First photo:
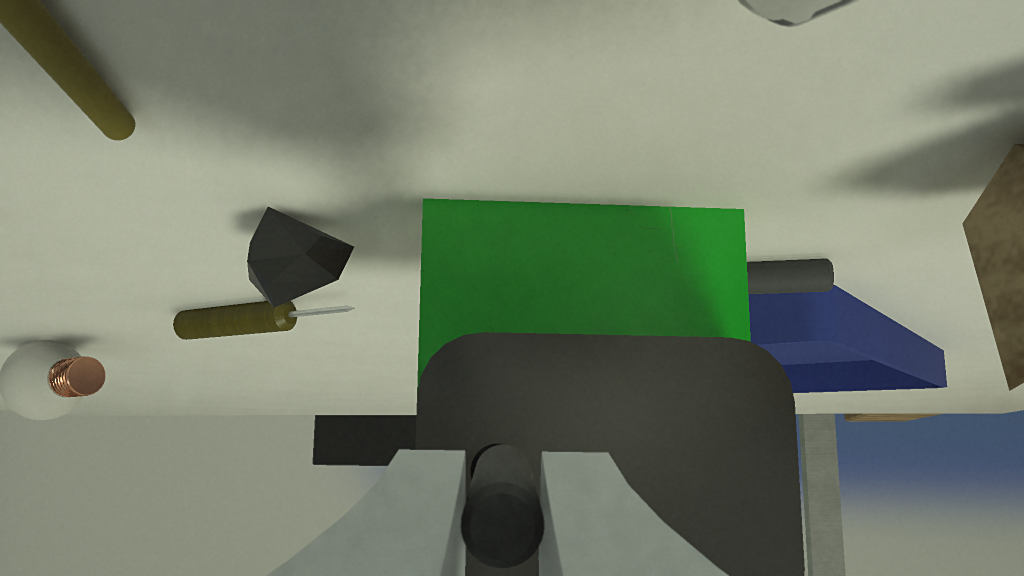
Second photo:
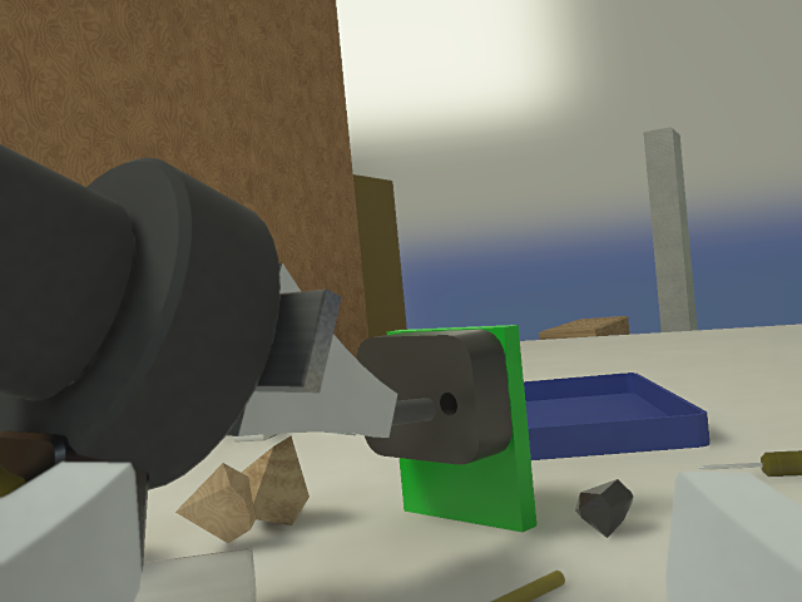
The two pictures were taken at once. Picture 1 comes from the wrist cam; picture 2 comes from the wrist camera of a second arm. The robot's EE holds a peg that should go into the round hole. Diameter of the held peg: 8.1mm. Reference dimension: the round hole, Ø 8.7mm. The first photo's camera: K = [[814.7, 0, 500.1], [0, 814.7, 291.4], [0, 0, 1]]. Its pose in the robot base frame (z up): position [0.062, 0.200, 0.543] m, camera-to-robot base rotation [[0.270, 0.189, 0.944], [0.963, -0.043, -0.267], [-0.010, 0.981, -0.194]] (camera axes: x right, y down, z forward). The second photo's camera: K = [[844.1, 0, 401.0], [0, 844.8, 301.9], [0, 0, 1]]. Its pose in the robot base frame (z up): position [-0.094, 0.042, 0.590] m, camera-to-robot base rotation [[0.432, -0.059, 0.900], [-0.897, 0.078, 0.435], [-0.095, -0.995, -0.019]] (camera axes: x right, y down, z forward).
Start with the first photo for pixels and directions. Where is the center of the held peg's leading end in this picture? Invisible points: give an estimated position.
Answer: (503, 472)
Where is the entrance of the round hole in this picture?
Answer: (497, 471)
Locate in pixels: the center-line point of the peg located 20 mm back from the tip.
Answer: (502, 493)
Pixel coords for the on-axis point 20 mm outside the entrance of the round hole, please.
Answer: (508, 474)
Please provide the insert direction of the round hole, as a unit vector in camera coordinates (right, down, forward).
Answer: [-0.08, 0.19, 0.98]
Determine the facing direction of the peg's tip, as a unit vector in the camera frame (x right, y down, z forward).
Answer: [0.00, 0.09, 1.00]
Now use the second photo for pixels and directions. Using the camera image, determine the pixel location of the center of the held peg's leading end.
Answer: (428, 409)
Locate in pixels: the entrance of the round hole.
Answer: (448, 404)
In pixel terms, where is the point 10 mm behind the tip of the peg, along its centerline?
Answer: (410, 411)
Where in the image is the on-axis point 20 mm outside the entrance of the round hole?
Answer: (409, 413)
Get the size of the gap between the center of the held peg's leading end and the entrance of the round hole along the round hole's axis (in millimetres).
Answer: 10.5
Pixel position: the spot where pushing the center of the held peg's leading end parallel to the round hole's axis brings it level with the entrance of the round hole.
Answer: (448, 404)
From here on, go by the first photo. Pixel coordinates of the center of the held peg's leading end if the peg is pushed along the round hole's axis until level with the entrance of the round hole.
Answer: (497, 470)
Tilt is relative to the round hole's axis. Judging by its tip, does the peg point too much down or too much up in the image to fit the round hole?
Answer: up
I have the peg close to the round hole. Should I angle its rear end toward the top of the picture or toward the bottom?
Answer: Top
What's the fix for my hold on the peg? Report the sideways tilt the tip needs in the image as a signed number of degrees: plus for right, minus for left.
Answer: -5°
